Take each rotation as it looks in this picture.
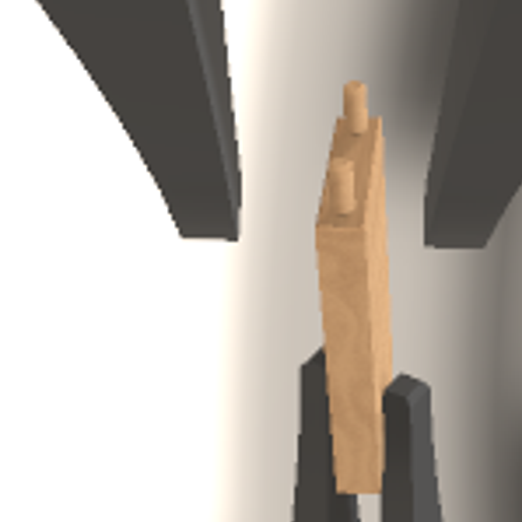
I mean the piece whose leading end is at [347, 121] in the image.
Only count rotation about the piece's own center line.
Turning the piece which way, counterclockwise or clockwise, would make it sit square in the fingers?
Clockwise
